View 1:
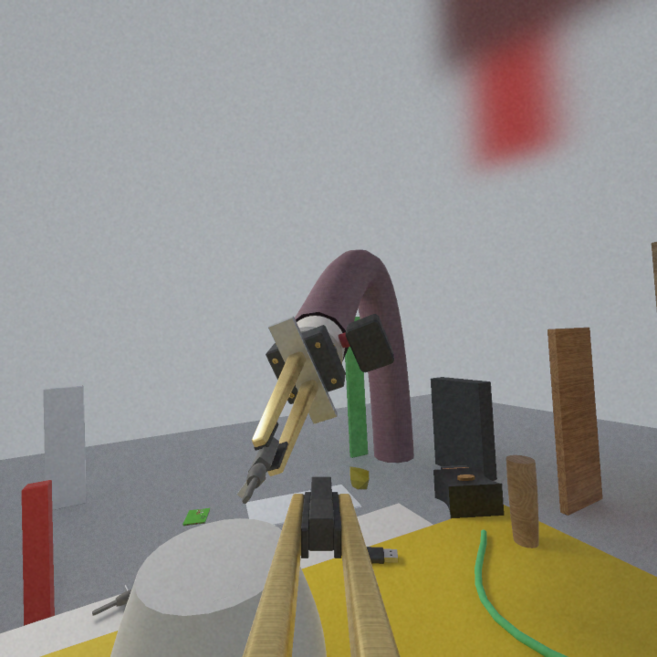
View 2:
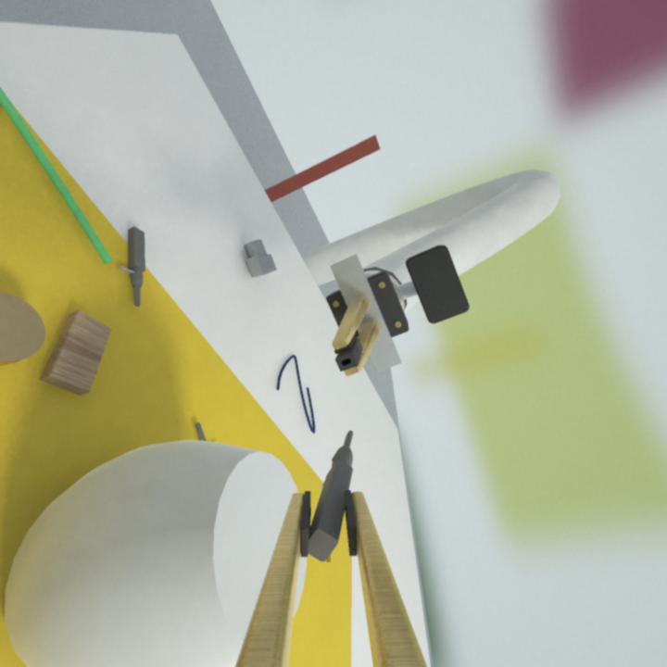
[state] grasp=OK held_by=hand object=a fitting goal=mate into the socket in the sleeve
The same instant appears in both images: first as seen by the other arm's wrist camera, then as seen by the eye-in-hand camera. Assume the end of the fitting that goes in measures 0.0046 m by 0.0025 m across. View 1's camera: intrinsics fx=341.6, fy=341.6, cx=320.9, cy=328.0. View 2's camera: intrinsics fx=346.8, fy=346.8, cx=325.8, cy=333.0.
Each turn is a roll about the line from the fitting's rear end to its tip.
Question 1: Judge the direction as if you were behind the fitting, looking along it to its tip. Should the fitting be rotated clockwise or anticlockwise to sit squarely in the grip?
Anticlockwise
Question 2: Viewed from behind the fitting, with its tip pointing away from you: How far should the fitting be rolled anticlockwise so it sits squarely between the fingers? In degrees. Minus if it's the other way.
30
